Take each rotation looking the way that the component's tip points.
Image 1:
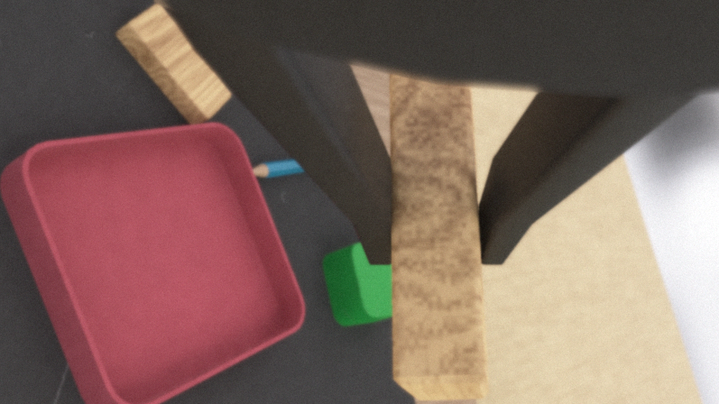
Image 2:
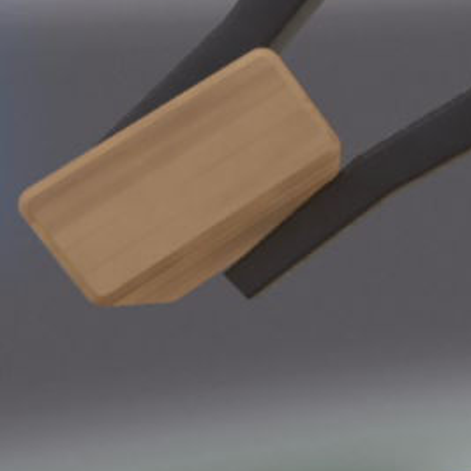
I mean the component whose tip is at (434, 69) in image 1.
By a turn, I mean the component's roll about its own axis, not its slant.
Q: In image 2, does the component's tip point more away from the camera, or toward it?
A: toward

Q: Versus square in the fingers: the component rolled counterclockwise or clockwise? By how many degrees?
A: counterclockwise, 8 degrees
